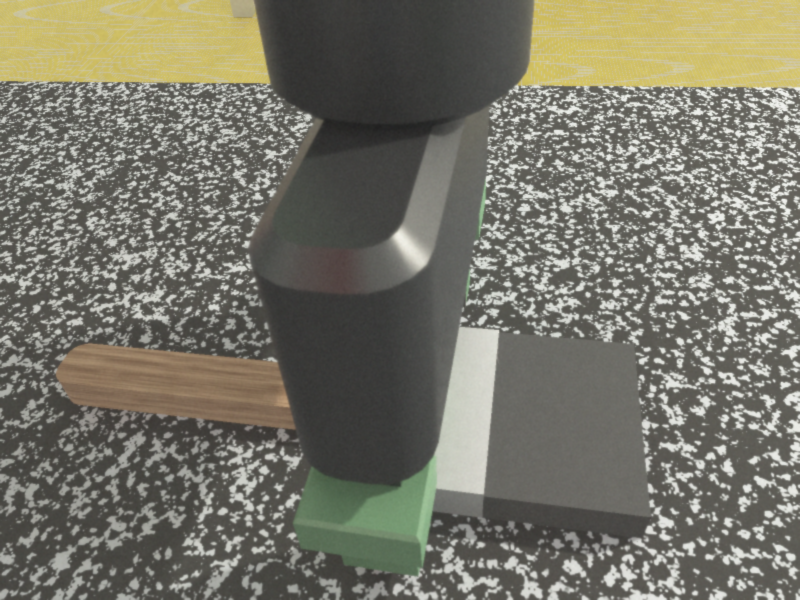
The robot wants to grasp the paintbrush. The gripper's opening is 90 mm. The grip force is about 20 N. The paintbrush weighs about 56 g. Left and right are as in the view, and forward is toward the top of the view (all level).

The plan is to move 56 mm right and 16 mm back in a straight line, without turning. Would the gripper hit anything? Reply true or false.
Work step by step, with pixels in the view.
Path of the gripper's tip: (417, 401) to (600, 435)
Height above the table: 6 mm to 6 mm
Nothing is in the way.
Answer: false
